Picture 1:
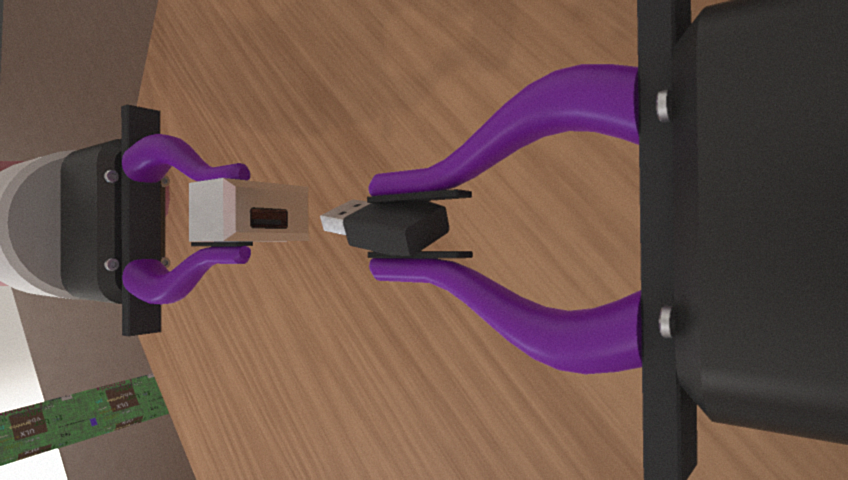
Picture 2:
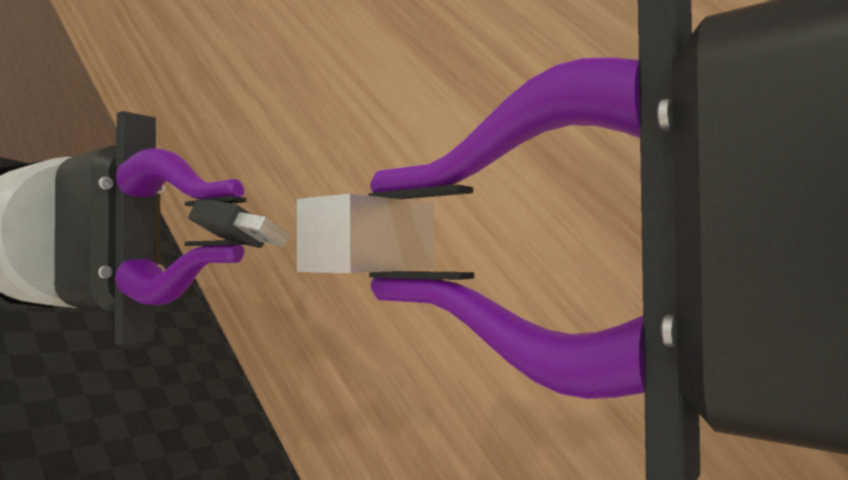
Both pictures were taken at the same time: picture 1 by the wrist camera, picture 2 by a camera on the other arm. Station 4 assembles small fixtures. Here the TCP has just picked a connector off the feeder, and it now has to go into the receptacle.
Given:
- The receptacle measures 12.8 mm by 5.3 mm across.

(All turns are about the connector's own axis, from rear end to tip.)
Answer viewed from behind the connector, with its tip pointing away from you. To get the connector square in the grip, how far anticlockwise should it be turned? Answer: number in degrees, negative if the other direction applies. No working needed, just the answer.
-25
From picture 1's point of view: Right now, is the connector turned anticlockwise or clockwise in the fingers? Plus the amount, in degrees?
anticlockwise, 25°
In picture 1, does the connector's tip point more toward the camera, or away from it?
away
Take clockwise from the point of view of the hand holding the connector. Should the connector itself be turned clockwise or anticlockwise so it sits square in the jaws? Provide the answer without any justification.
clockwise
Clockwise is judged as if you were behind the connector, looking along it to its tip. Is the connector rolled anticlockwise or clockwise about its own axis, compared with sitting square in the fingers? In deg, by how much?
anticlockwise, 25°
